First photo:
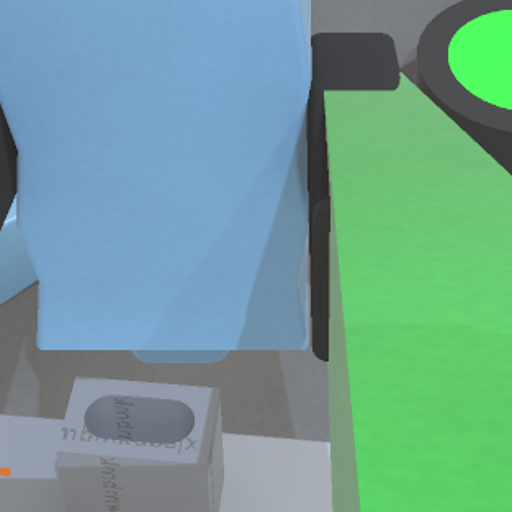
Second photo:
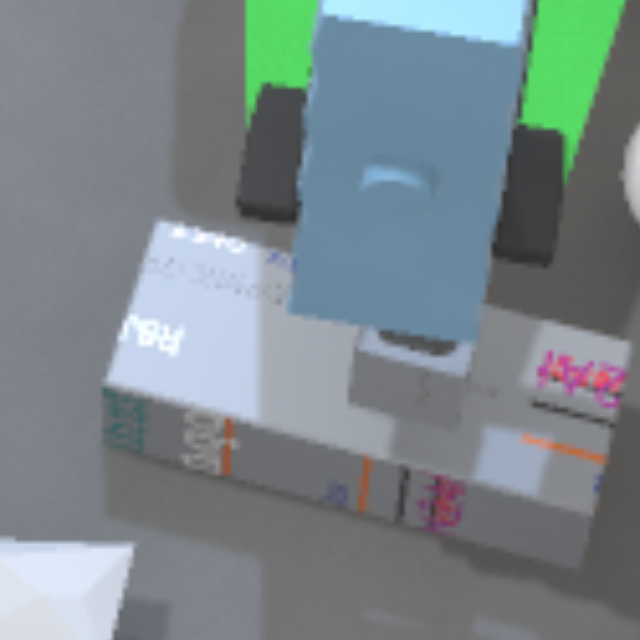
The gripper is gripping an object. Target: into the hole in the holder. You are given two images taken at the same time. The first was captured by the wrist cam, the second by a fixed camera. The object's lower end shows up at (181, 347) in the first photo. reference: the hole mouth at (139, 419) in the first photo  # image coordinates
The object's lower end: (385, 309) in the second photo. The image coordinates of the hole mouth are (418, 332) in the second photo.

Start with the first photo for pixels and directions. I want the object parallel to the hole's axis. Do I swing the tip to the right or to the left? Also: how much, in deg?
0 degrees
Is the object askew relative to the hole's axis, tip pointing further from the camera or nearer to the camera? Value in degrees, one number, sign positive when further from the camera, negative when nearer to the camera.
0
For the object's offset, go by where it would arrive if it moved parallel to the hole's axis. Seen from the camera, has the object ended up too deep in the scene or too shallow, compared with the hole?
Too deep
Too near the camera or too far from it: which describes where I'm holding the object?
Too far from it.
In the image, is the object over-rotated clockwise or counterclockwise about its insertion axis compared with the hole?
counterclockwise
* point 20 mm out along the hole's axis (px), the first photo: (125, 289)
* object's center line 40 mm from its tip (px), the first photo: (158, 39)
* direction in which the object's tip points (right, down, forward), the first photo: [0.00, 0.76, 0.65]
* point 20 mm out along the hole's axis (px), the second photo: (428, 260)
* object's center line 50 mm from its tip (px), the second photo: (410, 118)
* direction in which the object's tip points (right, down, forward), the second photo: [-0.05, 0.62, 0.79]
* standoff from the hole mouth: 8.9 mm
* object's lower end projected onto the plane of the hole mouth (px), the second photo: (381, 340)
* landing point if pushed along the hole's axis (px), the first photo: (185, 402)
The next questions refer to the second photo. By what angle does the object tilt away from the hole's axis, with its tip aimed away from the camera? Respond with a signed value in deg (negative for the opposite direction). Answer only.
0
